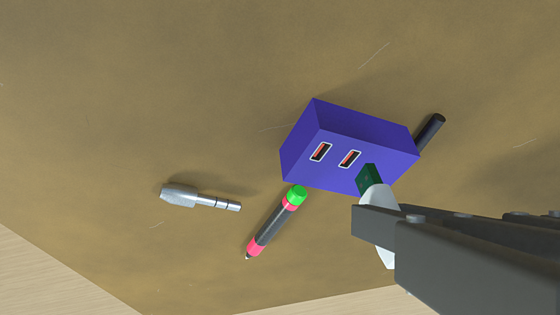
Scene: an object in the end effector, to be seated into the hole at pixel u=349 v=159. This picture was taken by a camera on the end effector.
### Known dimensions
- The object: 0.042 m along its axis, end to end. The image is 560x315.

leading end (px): [364, 171]
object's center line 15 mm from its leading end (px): [376, 199]
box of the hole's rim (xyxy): [339, 150, 360, 167]
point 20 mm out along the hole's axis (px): [358, 191]
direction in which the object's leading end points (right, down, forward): [-0.19, -0.76, 0.62]
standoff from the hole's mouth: 21.2 mm
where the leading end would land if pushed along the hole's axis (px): [353, 136]
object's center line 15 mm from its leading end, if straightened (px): [372, 199]
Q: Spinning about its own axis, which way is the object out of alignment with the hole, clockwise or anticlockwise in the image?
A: It's out anticlockwise.
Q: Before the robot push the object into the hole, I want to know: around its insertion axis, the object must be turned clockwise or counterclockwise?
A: Clockwise
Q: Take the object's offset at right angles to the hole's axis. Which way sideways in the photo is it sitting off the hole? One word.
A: right
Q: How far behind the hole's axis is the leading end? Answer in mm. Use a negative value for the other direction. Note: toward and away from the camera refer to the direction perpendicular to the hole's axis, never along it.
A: -15.3
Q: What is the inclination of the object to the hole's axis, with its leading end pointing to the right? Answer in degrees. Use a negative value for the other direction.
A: -5
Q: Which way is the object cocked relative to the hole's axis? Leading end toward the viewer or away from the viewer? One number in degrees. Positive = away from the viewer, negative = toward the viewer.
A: -4
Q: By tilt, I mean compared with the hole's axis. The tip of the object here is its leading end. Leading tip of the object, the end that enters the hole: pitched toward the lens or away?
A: Toward the lens
